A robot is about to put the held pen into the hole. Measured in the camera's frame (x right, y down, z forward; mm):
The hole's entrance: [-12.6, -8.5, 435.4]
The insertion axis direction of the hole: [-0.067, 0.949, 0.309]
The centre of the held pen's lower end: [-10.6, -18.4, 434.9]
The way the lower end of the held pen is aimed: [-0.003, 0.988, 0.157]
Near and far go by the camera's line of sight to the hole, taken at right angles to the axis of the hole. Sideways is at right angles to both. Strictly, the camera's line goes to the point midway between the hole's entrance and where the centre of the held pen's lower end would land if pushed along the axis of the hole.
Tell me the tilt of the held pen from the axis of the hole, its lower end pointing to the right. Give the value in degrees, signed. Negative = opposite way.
4
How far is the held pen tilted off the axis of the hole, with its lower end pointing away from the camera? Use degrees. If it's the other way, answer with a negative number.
-9
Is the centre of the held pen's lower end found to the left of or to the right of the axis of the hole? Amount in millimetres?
Right, 1.4 mm
